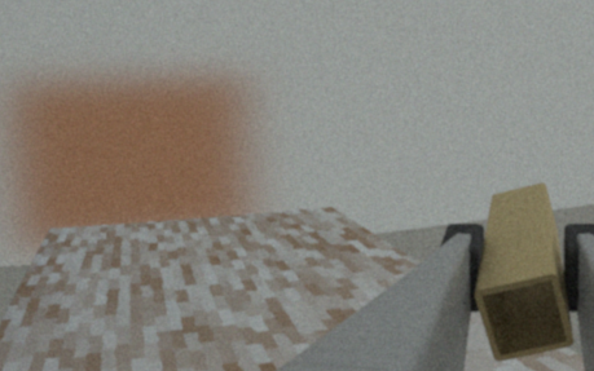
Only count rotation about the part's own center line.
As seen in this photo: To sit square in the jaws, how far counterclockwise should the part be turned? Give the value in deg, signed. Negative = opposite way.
-14
